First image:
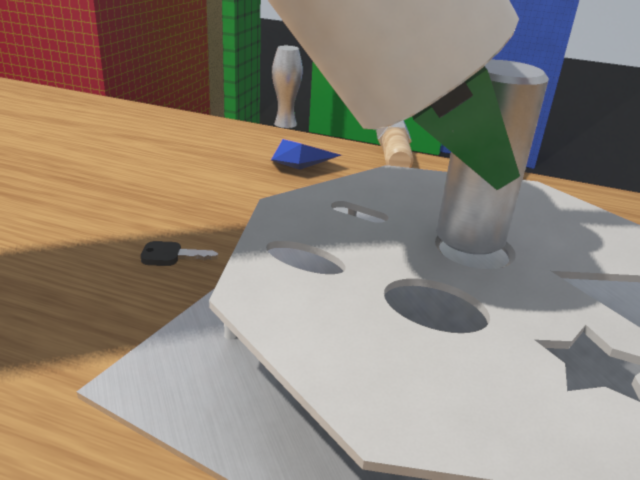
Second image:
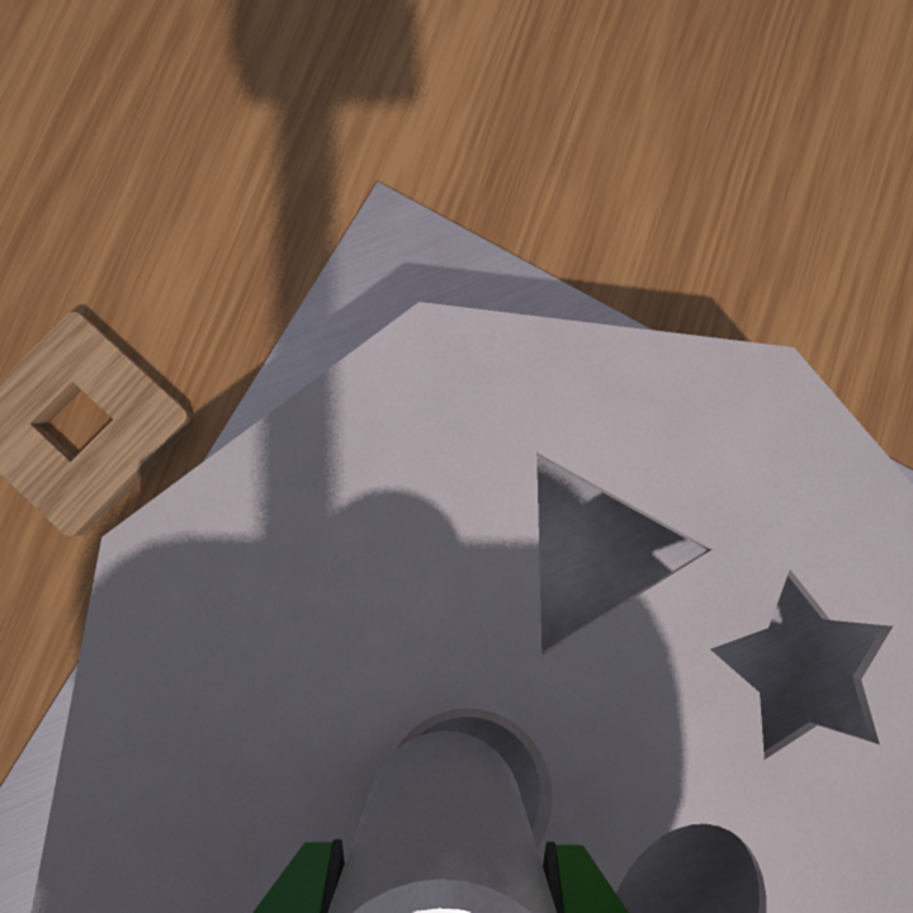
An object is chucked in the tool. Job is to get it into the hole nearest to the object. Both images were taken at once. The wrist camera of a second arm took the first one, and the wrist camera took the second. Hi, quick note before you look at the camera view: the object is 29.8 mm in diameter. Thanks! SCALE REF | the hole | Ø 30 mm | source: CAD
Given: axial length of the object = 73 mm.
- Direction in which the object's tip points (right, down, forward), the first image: [-0.06, 0.86, 0.50]
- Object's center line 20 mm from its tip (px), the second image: [444, 845]
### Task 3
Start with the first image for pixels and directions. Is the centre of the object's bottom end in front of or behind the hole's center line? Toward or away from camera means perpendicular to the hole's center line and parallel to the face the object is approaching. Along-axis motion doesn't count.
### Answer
Behind
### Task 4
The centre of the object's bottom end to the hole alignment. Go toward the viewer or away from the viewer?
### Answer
Toward
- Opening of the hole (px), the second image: [467, 796]
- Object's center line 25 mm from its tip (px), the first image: [481, 186]
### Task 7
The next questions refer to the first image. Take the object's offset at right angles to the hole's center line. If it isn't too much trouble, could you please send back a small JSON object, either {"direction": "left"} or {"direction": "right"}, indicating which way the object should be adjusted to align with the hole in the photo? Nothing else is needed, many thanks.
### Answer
{"direction": "right"}
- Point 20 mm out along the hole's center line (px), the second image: [469, 832]
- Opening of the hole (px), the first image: [474, 247]
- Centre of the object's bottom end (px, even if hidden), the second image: [445, 807]
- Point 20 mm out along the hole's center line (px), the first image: [484, 205]
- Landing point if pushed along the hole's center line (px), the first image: [469, 242]
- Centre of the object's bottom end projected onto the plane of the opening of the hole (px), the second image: [445, 805]
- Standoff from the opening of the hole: 1.5 mm
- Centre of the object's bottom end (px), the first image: [469, 239]
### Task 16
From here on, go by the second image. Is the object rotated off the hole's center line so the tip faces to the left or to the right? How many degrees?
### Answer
0 degrees
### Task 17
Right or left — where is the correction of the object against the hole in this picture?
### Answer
Right
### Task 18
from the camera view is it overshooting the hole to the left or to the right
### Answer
to the left
